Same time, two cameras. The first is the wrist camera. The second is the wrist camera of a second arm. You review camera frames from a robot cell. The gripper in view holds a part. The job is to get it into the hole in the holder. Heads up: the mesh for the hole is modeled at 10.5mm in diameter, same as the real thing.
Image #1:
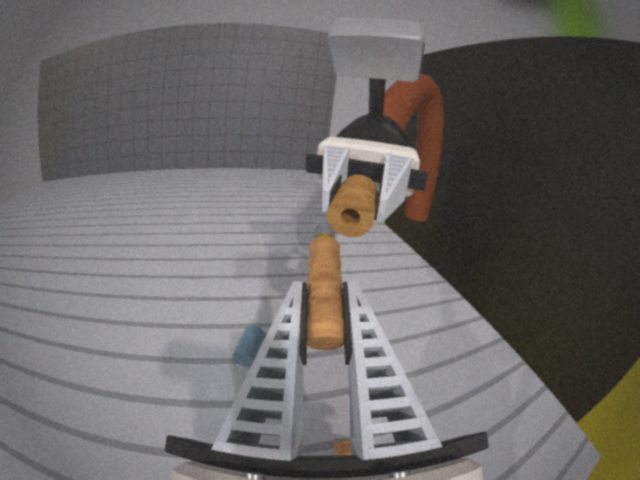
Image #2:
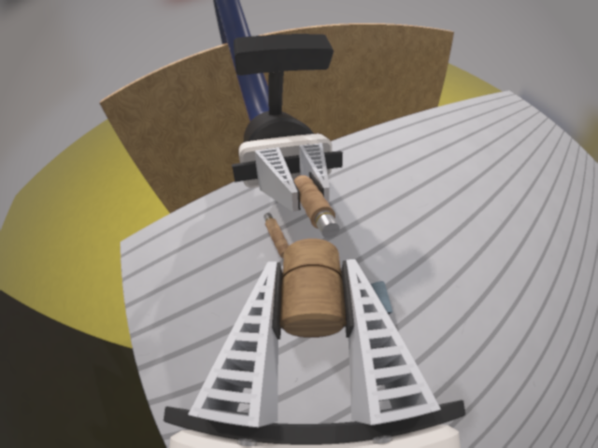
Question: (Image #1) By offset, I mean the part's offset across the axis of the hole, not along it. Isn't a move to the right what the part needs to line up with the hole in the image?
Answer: Yes
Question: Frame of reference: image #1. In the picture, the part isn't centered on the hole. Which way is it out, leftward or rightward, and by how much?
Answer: Leftward, 9 mm
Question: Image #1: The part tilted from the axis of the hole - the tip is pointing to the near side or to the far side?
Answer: near side
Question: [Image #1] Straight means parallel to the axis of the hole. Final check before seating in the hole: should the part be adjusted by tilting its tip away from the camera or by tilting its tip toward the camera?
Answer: It should be adjusted by tilting its tip 5.8° away from the camera.
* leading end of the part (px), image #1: (324, 229)
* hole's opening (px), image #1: (350, 217)
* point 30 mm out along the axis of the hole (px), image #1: (338, 251)
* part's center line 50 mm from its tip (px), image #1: (325, 329)
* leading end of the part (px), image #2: (330, 230)
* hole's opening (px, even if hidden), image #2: (311, 256)
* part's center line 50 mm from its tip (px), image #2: (304, 187)
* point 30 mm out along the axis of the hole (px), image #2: (310, 210)
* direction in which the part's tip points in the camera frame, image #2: [0.25, 0.54, -0.81]
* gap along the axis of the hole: 15 mm
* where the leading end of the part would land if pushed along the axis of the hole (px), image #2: (333, 256)
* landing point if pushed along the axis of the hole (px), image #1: (331, 214)
